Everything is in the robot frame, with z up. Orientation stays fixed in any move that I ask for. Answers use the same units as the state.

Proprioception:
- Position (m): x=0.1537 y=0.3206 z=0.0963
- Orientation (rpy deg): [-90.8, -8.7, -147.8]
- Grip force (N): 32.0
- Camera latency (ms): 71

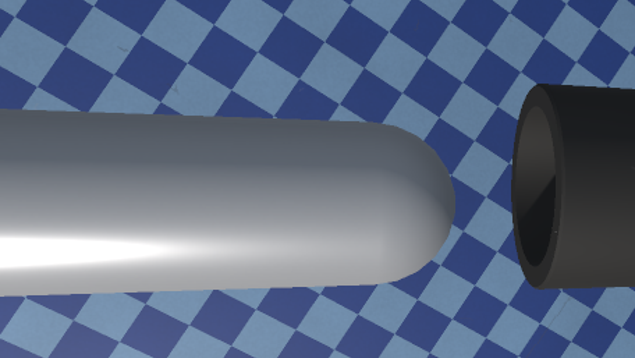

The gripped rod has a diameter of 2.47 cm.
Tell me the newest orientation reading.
[-90.8, -8.7, -147.8]
